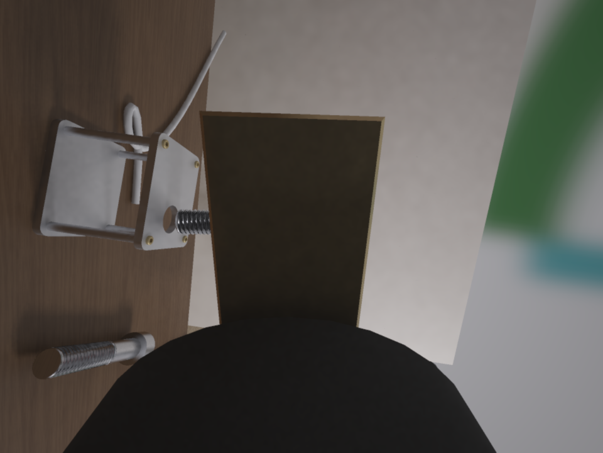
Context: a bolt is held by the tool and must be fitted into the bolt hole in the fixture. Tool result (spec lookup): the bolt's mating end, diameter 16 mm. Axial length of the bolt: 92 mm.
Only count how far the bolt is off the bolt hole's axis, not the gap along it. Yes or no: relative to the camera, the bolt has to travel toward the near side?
Yes
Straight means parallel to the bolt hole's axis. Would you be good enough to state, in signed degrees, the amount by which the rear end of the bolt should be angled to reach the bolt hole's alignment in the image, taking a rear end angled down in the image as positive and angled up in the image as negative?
+7°
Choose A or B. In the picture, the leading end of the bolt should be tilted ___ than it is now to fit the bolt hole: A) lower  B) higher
B
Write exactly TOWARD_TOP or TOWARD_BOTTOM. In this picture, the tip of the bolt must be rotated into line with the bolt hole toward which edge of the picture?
TOWARD_TOP
